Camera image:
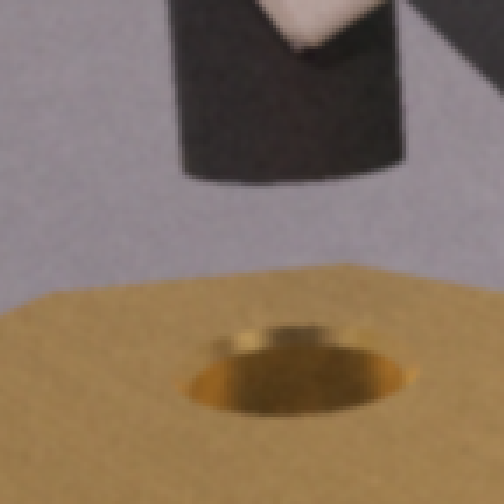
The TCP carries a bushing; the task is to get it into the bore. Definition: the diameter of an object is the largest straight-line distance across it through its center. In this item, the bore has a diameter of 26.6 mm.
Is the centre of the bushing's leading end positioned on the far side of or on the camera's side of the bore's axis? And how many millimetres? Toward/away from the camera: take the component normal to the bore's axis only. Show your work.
Leading end at (295, 162), bore at (297, 368)
Gap along the axis ≈ 29.7 mm
Pushed straight in, it lands at (305, 387)
Its miss has a component of 19.6 px towards the camera
Scale that way ≈ 3.01 px/mm
Offset = 19.6 / 3.01 = 6.5 mm
Answer: 6.5 mm to the camera's side
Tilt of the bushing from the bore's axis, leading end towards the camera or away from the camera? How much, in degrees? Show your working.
Leading end at (295, 162)
10 mm back along its center line: (289, 81)
If it were straight, that would be at (292, 83)
The difference has a component of 2.7 px away from the camera
At about 2.28 px/mm, that's 2.7 / 2.28 = 1.2 mm
Its upper end leans asin(1.2 / 10) = 7° that way, so its leading end points towards the camera
Answer: 7° towards
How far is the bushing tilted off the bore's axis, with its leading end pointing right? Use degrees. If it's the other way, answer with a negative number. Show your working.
Leading end at (295, 162)
10 mm back along its center line: (289, 81)
If it were straight, that would be at (292, 83)
The difference has a component of 2.6 px left
At about 8.63 px/mm, that's 2.6 / 8.63 = 0.3 mm
Its upper end leans asin(0.3 / 10) = 2° that way, so its leading end points right
Answer: 2
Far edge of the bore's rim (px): (296, 330)
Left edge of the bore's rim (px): (188, 374)
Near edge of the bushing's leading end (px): (296, 183)
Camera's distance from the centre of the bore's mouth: 33.1 cm
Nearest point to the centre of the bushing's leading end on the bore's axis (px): (287, 146)
